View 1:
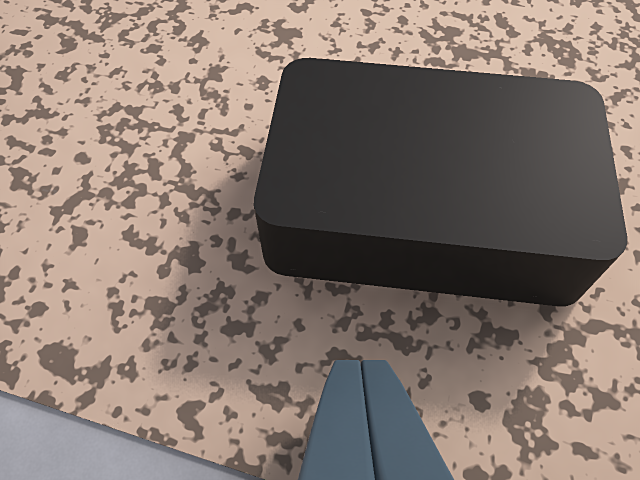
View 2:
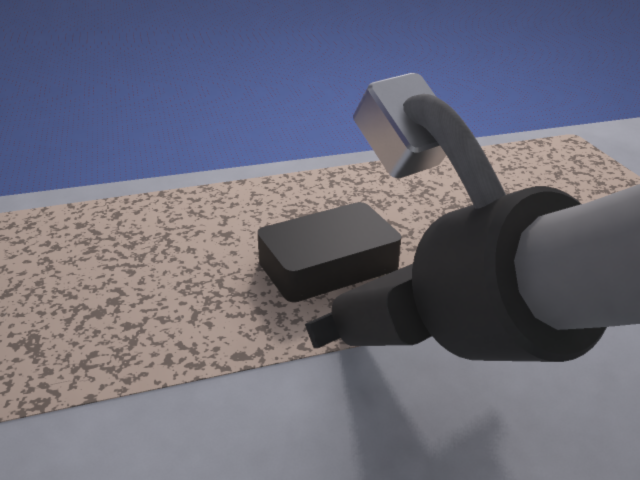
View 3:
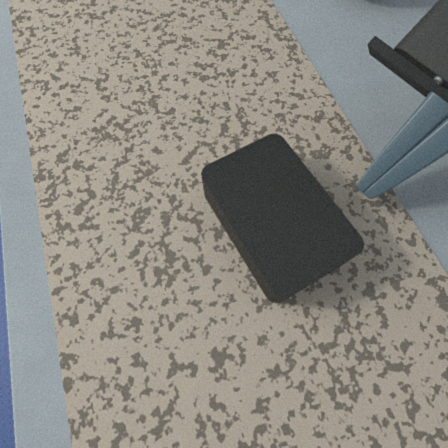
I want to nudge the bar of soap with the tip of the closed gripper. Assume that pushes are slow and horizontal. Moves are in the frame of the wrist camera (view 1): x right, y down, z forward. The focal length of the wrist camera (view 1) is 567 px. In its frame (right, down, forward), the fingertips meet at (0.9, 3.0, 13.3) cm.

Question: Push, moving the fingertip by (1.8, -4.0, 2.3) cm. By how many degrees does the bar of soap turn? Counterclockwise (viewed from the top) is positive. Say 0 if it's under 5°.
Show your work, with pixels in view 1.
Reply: The push goes from (360, 368) to (418, 205).
In view 1, it goes mostly up.
The center of mass is at (430, 177).
The push's line passes through the center of mass.
Pushing up, through the center of mass, slides it with almost no turn.
Answer: 0
